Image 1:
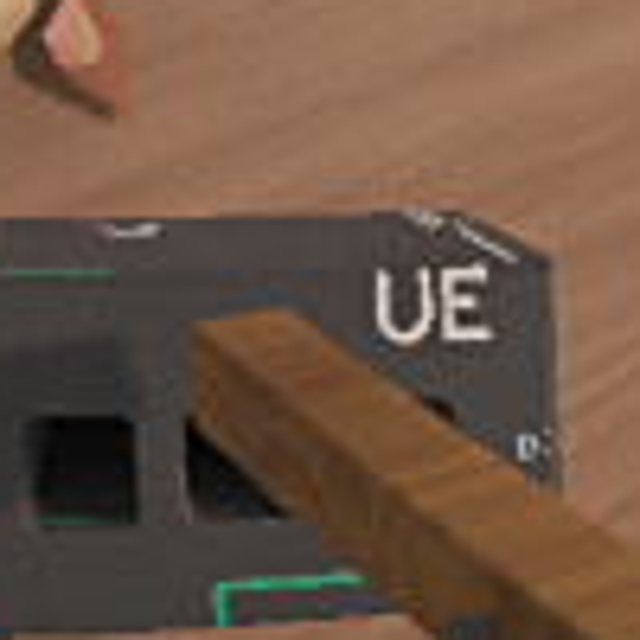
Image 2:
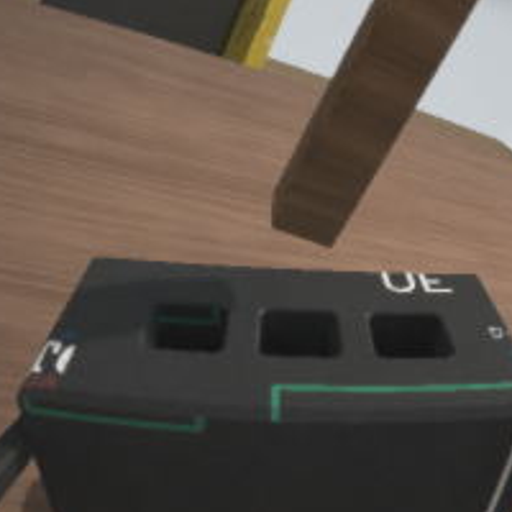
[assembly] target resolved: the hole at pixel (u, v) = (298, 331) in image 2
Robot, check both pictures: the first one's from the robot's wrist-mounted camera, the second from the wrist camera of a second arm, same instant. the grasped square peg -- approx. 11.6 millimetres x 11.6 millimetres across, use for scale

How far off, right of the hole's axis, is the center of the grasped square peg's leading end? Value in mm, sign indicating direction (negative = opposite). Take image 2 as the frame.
-1

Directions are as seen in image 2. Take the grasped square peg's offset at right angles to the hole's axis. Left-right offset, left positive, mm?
1 mm

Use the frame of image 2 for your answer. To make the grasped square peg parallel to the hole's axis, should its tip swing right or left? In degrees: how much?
Right, 21 degrees

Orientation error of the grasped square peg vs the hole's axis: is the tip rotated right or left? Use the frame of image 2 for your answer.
Left

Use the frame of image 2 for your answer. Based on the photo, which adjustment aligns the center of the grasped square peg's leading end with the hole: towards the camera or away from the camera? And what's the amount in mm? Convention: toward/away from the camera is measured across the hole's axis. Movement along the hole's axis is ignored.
Towards, 15 mm

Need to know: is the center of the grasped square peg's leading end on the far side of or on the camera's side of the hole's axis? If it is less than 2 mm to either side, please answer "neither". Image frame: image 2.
Far side

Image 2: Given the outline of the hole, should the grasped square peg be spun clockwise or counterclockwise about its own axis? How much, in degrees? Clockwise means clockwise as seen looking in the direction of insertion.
Clockwise, 2 degrees

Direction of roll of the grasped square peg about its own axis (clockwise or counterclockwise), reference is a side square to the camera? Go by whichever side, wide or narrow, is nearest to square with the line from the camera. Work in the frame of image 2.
Counterclockwise

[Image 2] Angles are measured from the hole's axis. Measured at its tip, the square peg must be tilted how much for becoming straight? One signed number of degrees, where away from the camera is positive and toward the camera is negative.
-9°
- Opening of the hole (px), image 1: x=240, y=467
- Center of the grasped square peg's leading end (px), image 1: x=241, y=367
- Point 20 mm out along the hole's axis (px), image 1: x=255, y=522
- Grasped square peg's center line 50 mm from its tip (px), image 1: x=516, y=586
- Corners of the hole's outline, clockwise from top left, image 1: x=179, y=414, x=293, y=409, x=300, y=518, x=188, y=525
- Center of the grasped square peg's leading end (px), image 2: x=301, y=219
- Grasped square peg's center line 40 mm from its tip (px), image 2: x=412, y=20
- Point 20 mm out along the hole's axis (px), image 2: x=307, y=222
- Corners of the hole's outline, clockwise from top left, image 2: x=260, y=307, x=335, y=310, x=342, y=356, x=257, y=353
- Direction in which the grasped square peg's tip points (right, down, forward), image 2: [-0.44, 0.78, 0.44]
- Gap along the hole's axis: 14 mm
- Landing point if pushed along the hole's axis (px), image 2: x=297, y=285
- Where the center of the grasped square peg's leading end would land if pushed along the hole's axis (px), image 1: x=233, y=341

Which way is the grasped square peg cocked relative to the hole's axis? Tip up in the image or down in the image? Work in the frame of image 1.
Up

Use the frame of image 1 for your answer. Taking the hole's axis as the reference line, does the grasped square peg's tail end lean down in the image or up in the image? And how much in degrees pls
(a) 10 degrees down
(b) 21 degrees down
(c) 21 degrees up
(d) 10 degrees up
a
